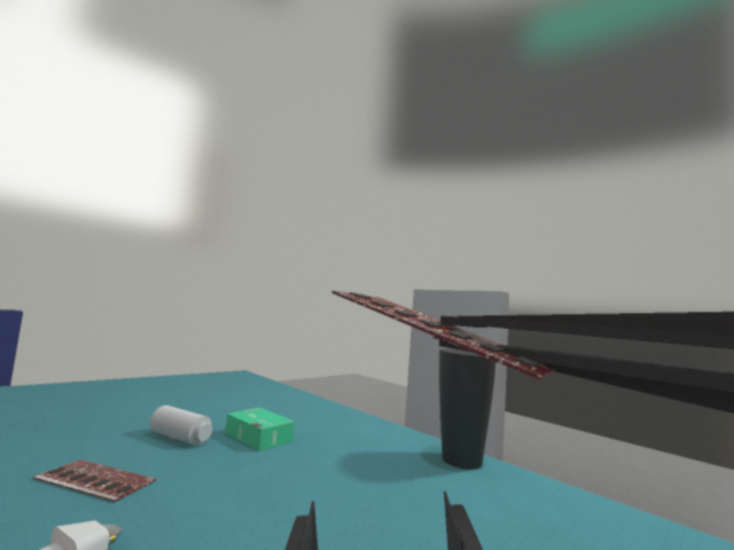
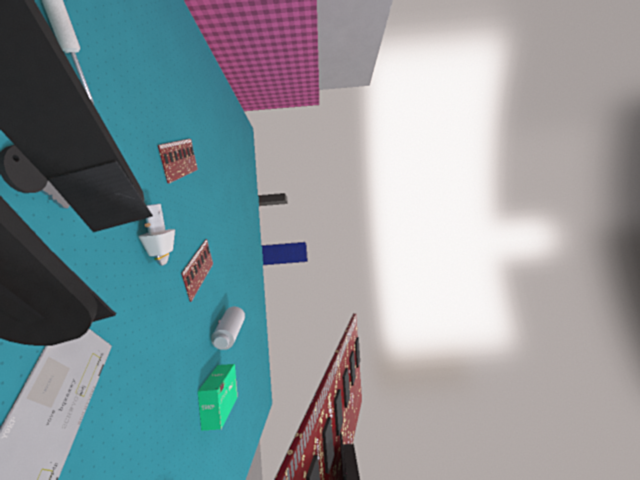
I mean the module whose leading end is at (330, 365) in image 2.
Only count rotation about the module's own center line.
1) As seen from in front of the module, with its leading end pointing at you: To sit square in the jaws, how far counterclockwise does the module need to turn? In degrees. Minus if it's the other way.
15

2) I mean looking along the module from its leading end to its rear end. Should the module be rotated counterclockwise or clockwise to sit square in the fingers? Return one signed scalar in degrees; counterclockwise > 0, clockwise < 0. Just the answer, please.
15

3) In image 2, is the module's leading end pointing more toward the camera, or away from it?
Toward

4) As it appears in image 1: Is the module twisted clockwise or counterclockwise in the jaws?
Clockwise

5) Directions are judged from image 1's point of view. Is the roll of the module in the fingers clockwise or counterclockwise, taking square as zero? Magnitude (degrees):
Clockwise, 15°
